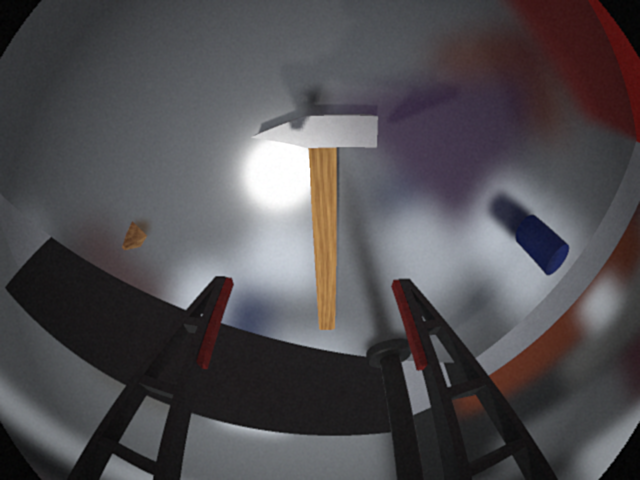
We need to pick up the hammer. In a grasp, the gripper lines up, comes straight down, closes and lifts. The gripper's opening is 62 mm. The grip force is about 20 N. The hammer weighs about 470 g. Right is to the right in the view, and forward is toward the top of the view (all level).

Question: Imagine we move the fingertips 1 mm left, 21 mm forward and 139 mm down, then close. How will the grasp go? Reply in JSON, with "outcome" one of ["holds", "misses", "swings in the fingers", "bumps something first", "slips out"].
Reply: {"outcome": "holds"}

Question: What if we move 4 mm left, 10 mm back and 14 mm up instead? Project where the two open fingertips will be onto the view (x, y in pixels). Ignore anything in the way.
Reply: (222, 324) and (385, 328)

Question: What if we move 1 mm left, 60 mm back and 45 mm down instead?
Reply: (269, 296) and (358, 297)

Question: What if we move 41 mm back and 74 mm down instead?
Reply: (273, 249) and (355, 250)

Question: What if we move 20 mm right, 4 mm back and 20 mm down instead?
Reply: (289, 256) and (417, 256)

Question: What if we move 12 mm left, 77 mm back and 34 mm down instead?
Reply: (256, 322) and (341, 325)

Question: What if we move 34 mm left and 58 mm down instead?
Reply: (210, 213) and (308, 212)

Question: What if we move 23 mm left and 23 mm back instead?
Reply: (201, 311) and (331, 319)

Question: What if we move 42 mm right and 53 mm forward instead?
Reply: (351, 131) and (517, 162)
